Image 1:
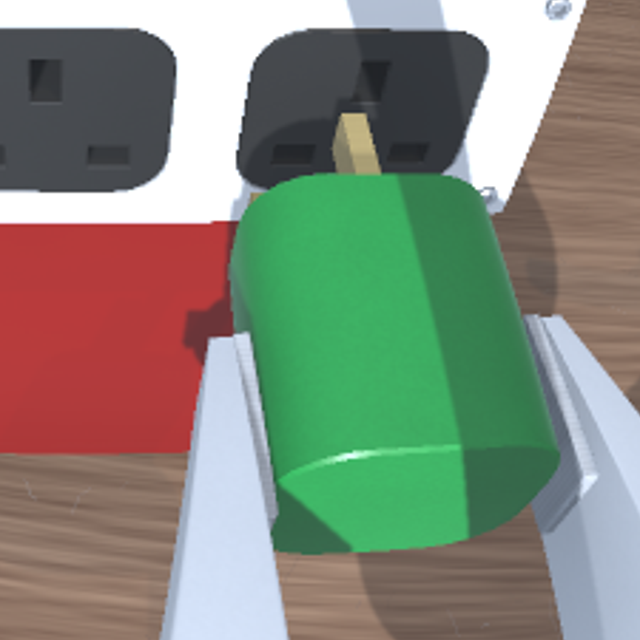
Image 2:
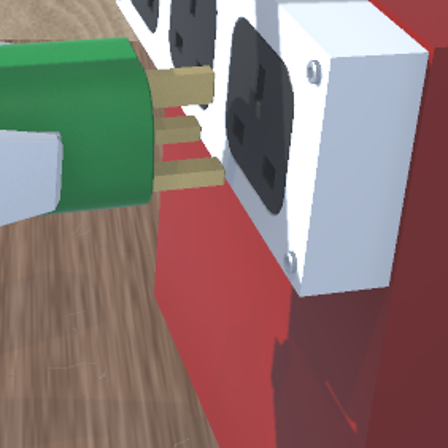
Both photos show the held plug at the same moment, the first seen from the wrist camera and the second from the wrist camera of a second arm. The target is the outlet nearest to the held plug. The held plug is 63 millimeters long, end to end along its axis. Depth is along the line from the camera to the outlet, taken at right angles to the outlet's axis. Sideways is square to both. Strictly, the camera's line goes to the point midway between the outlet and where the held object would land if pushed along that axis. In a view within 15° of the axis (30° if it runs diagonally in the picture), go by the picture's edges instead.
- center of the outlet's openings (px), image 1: (362, 116)
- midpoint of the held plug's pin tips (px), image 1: (338, 160)
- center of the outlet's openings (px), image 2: (256, 113)
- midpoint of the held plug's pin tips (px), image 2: (211, 113)
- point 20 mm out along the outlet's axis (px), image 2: (173, 119)
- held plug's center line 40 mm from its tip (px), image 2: (42, 127)
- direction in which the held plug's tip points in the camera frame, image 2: [0.97, -0.08, 0.23]
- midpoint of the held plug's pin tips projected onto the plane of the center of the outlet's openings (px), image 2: (247, 110)
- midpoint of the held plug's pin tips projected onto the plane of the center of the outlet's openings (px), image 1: (328, 125)
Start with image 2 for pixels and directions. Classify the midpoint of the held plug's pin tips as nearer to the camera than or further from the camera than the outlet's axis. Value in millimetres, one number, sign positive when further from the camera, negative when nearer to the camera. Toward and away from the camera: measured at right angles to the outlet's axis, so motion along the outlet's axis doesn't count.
6.3
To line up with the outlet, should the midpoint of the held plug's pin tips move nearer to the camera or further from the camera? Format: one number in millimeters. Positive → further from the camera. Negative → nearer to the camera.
-6.3
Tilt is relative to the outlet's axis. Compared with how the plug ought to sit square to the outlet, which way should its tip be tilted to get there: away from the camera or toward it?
Away from the camera
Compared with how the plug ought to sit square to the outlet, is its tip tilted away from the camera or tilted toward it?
Toward it
